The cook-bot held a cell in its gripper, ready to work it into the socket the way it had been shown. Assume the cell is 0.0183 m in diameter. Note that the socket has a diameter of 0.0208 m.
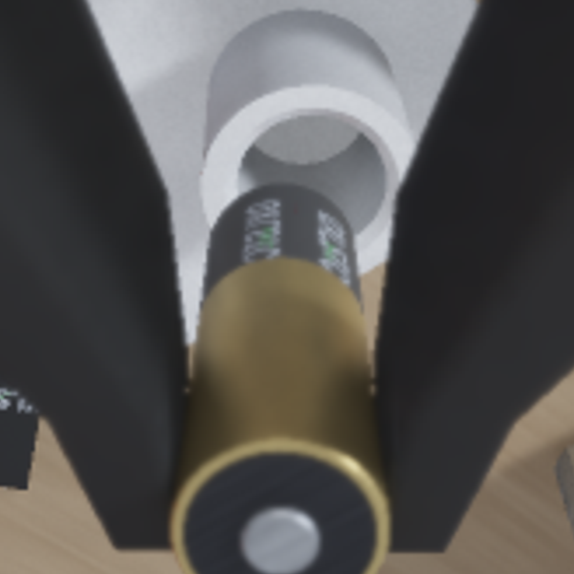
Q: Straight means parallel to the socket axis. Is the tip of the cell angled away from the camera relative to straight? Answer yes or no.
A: yes
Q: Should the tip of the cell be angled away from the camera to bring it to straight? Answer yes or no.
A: no
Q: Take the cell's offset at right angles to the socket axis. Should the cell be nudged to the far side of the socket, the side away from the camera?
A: Yes
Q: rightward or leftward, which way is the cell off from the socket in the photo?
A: leftward
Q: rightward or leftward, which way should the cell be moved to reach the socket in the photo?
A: rightward
